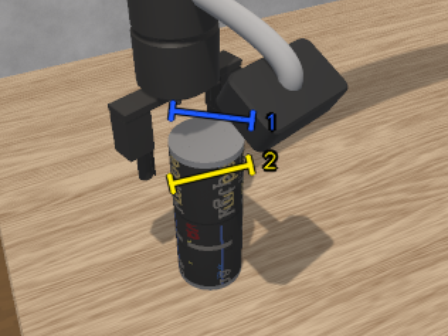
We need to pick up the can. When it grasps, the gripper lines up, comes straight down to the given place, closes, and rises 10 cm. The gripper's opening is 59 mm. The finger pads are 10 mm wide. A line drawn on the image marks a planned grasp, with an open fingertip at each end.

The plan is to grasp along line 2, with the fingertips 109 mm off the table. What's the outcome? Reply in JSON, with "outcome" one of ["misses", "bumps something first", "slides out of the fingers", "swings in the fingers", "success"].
{"outcome": "success"}
